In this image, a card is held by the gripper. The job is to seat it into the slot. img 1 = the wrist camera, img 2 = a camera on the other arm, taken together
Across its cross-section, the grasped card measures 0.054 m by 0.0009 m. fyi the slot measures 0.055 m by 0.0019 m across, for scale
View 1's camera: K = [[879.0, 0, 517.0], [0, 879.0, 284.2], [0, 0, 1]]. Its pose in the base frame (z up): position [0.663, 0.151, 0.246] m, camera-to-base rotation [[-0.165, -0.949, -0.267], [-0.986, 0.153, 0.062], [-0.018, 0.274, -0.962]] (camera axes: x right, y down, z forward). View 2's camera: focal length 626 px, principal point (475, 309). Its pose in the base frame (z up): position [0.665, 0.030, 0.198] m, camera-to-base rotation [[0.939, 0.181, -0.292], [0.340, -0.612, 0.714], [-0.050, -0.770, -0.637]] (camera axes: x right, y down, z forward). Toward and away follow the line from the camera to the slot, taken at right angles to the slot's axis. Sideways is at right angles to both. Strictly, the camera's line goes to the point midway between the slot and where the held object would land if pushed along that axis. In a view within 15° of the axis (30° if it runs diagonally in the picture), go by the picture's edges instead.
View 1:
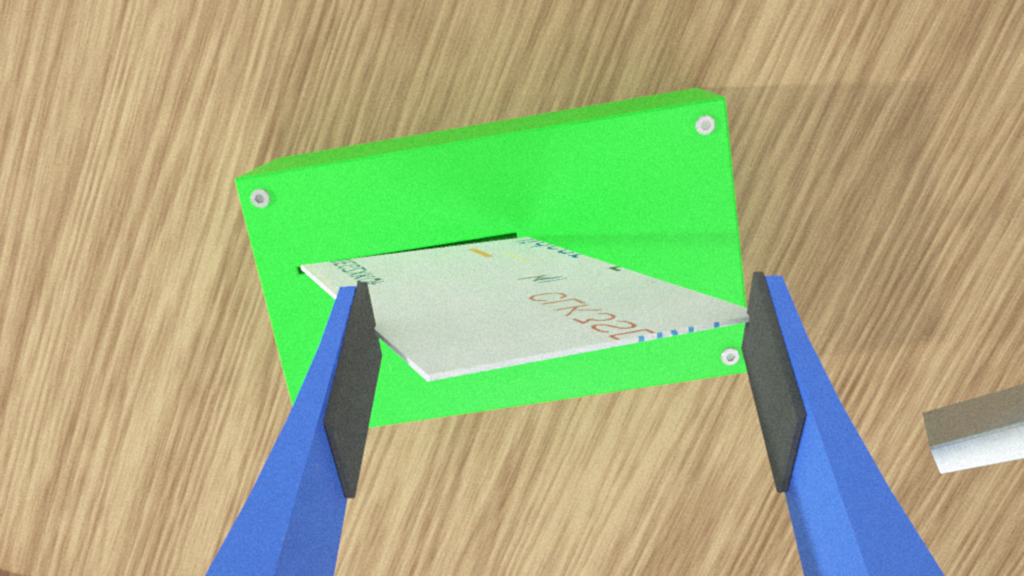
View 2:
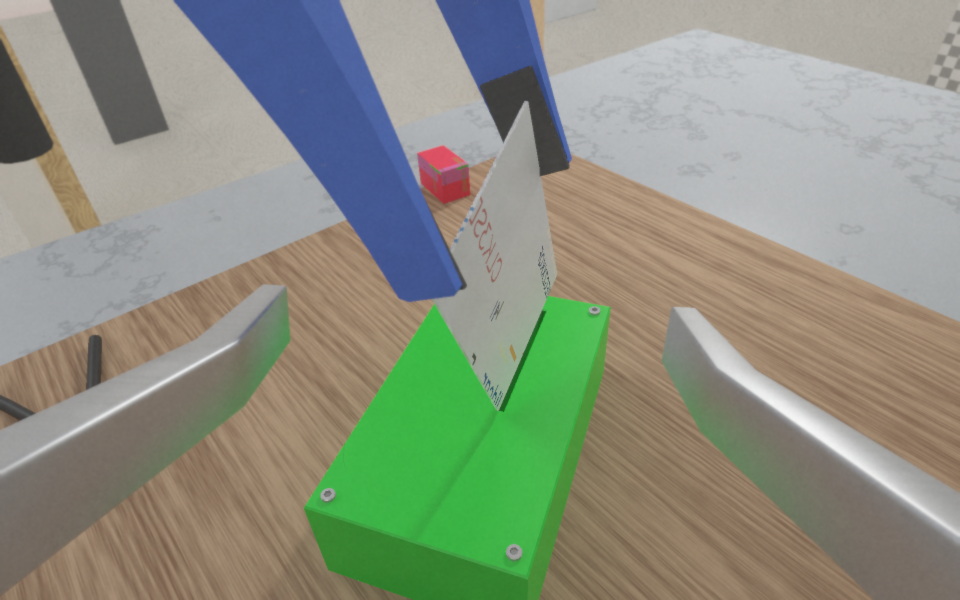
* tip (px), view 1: (420, 252)
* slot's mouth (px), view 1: (406, 254)
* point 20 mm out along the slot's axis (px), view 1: (393, 275)
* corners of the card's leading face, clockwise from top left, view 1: (307, 264), (522, 237), (522, 241), (307, 268)
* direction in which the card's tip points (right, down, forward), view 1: [-0.41, -0.18, 0.89]
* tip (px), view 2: (528, 339)
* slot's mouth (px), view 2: (524, 355)
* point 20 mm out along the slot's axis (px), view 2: (524, 314)
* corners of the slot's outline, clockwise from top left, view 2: (541, 310), (546, 311), (504, 410), (498, 408)
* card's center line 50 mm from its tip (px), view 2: (505, 268)
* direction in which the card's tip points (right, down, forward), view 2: [0.20, 0.43, 0.88]
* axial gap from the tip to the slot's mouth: 14 mm
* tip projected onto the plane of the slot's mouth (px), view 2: (527, 368)
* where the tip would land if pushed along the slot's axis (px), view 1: (427, 238)
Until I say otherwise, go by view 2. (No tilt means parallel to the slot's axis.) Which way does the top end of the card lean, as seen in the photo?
Left
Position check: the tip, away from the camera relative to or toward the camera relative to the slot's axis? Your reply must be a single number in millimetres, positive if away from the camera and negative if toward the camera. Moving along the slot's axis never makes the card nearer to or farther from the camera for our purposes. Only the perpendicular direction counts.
-6
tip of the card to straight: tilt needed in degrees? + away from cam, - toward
-24.6°
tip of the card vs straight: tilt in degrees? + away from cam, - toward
+24.6°
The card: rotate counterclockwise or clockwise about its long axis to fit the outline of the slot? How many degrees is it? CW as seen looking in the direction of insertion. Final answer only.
counterclockwise, 7.4 degrees
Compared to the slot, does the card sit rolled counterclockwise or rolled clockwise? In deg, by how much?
clockwise, 7.4 degrees
